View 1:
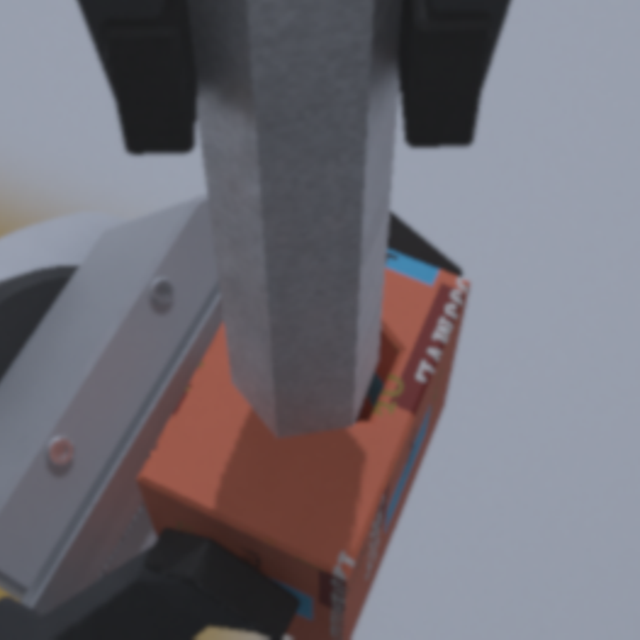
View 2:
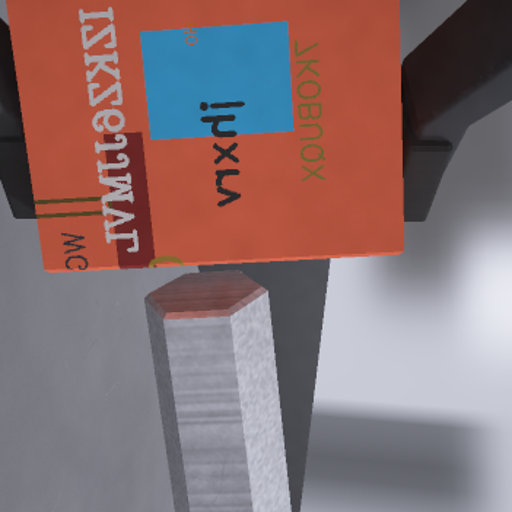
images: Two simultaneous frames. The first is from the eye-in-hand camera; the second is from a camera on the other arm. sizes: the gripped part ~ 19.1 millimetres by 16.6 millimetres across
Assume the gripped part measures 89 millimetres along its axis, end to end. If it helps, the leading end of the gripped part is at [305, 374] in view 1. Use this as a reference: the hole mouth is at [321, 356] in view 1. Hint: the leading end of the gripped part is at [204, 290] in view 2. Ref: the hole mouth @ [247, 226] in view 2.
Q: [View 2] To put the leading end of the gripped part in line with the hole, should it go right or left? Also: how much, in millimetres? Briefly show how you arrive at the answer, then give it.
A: Tip at [204, 290], hole at [247, 226]
Gap along the axis ≈ 10.1 mm
Pushed straight in, it lands at [199, 226]
Its miss has a component of 48.2 px left
Scale that way ≈ 6.8 px/mm
Offset = 48.2 / 6.8 = 7.1 mm
Answer: right, 7.1 mm

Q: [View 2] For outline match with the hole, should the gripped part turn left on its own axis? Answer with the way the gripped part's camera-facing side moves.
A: no

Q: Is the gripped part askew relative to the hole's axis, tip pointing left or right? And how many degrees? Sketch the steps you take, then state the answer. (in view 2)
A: Tip at [204, 290]
30 mm back along its center line: [226, 465]
If it were straight, that would be at [220, 463]
The difference has a component of 6.6 px right
At about 6.24 px/mm, that's 6.6 / 6.24 = 1.1 mm
Its tail end leans asin(1.1 / 30) = 2° that way, so its tip points left
Answer: left, 2°

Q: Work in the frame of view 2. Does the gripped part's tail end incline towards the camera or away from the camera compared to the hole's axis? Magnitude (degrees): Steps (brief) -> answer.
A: Tip at [204, 290]
30 mm back along its center line: [226, 465]
If it were straight, that would be at [220, 463]
The difference has a component of 2.6 px towards the camera
At about 3.99 px/mm, that's 2.6 / 3.99 = 0.7 mm
Its tail end leans asin(0.7 / 30) = 1° that way, so its tip points away from the camera
Answer: towards, 1°

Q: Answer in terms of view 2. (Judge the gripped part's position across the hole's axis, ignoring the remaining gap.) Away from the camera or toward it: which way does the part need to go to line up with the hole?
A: toward
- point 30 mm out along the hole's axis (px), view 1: [322, 250]
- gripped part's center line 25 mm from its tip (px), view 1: [302, 274]
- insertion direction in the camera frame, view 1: [0.00, 0.62, 0.78]
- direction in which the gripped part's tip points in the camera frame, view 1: [0.00, 0.66, 0.76]
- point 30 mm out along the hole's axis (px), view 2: [260, 409]
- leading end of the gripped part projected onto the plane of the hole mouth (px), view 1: [305, 404]

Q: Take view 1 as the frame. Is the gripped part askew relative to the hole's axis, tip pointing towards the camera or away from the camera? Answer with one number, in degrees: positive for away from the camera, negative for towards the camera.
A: -2

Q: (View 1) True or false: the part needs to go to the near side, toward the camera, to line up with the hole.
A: False

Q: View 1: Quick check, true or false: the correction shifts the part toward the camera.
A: False

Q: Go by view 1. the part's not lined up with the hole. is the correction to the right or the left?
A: to the right

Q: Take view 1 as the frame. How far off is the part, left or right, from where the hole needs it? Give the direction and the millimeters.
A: 2.2 mm left
